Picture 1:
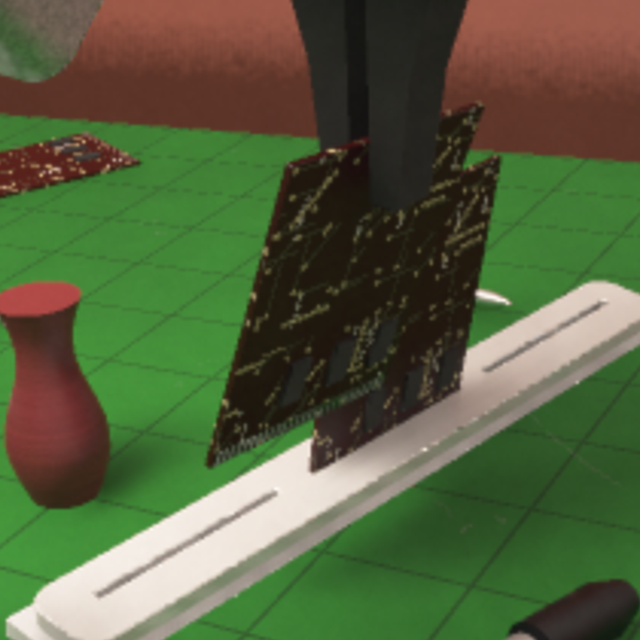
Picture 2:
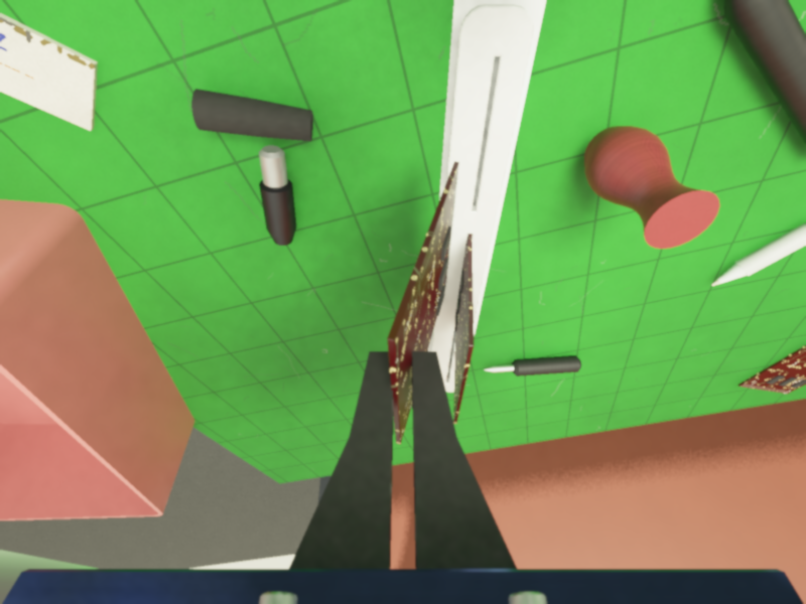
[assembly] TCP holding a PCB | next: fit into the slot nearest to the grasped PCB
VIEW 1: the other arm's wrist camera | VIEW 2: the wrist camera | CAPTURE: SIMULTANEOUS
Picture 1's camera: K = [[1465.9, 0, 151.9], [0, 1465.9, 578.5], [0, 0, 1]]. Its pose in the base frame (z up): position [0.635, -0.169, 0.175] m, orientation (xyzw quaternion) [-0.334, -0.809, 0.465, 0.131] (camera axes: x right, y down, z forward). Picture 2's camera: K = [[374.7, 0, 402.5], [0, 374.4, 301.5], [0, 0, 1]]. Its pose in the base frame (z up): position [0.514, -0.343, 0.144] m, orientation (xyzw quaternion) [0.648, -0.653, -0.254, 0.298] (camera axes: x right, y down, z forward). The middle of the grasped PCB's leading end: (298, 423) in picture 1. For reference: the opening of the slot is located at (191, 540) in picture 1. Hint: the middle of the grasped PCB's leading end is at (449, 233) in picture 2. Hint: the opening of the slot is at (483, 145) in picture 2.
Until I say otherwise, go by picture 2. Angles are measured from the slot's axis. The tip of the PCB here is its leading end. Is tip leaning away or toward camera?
toward
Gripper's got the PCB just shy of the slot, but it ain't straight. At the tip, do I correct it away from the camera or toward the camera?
Away
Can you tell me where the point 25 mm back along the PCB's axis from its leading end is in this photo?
(434, 281)
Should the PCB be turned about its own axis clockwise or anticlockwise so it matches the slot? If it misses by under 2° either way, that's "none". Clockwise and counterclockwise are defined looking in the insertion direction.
none
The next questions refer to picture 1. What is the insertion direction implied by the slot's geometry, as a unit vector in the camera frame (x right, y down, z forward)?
[-0.02, 0.77, 0.64]
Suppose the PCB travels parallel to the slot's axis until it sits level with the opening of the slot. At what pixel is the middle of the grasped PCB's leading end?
(288, 522)
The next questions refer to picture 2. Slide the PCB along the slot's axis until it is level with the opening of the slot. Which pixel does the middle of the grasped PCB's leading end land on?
(451, 195)
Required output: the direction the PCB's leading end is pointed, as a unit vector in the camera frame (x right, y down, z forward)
[0.28, -0.74, 0.62]
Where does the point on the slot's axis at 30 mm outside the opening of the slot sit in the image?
(486, 186)
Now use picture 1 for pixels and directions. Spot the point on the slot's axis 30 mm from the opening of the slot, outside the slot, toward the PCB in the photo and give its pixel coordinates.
(197, 427)
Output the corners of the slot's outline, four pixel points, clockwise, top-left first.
(95, 592), (273, 489), (279, 492), (101, 596)
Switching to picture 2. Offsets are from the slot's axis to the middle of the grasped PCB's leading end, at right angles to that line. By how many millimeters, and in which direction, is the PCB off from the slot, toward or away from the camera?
19.6 mm away from the camera
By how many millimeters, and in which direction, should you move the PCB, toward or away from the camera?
19.6 mm toward the camera
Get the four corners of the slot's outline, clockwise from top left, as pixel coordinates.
(494, 58), (500, 58), (476, 211), (471, 210)
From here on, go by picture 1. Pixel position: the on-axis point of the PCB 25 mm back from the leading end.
(329, 327)
